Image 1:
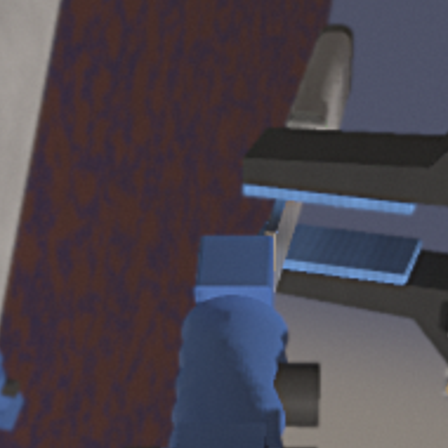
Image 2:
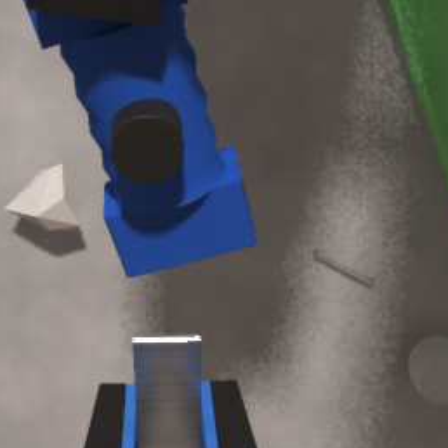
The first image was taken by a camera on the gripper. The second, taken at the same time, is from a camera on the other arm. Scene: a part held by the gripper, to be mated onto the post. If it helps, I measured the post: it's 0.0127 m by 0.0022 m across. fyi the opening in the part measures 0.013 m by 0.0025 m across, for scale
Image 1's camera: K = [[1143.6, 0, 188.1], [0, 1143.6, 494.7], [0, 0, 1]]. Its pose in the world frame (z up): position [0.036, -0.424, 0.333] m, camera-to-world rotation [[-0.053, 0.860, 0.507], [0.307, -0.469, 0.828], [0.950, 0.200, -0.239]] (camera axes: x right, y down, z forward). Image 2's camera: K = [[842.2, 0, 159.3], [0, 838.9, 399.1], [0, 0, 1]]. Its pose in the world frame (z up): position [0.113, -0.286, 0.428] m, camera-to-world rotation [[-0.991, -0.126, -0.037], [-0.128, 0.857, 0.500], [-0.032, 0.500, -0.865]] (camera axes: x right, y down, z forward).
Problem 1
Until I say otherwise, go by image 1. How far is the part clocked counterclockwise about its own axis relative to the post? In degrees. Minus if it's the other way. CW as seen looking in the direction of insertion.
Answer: 0
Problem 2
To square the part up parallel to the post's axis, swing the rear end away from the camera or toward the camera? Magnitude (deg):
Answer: 13 deg toward
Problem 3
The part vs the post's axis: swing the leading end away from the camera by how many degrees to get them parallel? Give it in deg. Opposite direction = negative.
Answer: 13
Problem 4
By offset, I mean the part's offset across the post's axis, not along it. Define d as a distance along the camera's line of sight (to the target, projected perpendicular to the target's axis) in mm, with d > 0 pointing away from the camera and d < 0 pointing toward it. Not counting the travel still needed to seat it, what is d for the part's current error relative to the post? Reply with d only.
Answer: -3
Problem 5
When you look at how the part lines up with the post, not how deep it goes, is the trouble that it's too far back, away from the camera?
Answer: No
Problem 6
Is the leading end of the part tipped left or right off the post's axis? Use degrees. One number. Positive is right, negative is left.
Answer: -10
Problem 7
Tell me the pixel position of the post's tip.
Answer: x=269, y=263
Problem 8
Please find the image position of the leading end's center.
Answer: x=238, y=284
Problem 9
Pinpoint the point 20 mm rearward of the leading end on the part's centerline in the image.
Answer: x=232, y=368
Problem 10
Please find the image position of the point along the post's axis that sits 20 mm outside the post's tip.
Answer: x=252, y=315
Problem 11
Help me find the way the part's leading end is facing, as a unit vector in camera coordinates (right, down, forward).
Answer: [0.08, -0.80, 0.59]
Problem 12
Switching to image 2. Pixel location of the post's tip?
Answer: x=166, y=336
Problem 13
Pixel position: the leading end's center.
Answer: x=189, y=243
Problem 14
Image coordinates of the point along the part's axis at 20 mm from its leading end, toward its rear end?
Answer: x=156, y=141
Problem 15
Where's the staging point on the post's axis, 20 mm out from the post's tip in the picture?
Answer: x=164, y=237
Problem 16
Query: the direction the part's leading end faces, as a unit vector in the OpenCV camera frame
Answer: [0.29, 0.70, 0.66]
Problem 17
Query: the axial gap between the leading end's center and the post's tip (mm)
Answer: 17
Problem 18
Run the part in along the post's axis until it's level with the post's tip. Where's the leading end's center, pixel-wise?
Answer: x=190, y=327
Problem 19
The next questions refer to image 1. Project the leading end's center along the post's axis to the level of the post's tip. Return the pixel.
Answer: x=254, y=241
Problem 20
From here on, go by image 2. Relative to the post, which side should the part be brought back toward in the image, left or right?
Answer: Left
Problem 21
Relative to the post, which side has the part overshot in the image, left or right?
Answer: Right
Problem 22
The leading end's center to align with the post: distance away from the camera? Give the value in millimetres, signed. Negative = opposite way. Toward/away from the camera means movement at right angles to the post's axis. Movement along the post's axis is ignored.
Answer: -3
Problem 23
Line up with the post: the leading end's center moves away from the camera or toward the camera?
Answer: Toward
